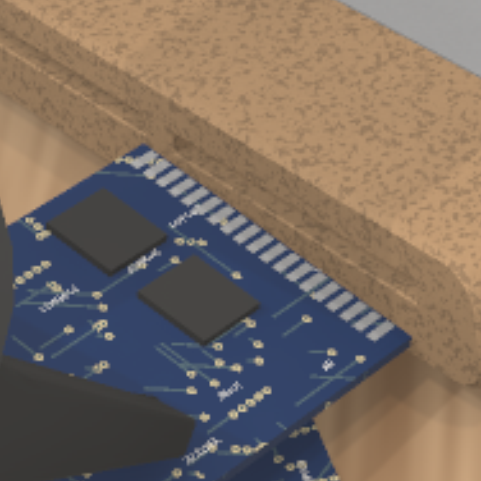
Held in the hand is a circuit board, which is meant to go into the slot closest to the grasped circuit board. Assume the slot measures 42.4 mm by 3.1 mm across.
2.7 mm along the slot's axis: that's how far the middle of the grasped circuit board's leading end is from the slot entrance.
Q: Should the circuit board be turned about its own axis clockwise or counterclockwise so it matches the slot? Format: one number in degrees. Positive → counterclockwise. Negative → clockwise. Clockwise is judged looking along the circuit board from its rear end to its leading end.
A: 15
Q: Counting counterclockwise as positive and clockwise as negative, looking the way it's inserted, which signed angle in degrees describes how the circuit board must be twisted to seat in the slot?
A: 15°
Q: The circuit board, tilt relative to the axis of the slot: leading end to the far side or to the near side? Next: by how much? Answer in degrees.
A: Far side, 10°
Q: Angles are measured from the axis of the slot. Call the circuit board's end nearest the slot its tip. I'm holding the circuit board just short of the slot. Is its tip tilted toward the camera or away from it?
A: Away from the camera.
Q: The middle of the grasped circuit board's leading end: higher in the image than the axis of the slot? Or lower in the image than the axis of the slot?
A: Lower
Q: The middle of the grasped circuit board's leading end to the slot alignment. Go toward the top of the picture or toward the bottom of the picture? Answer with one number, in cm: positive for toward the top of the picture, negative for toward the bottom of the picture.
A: 0.2
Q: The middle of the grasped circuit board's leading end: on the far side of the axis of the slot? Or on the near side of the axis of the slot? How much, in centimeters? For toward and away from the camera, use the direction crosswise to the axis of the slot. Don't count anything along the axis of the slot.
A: Far side, 0.1 cm
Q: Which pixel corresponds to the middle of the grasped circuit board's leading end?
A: (275, 242)
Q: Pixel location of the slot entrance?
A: (288, 214)
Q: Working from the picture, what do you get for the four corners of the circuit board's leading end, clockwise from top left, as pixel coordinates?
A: (146, 143), (412, 335), (409, 345), (144, 153)
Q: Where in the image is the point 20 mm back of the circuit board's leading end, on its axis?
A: (152, 324)
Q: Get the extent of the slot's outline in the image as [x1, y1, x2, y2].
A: [170, 131, 415, 302]
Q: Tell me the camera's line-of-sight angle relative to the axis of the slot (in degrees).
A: 62°
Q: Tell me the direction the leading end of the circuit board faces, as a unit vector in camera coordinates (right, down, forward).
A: [0.62, -0.42, 0.67]
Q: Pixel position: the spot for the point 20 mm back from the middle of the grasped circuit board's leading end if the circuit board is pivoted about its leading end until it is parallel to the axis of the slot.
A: (135, 327)
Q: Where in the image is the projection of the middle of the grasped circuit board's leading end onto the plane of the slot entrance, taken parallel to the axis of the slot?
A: (292, 231)
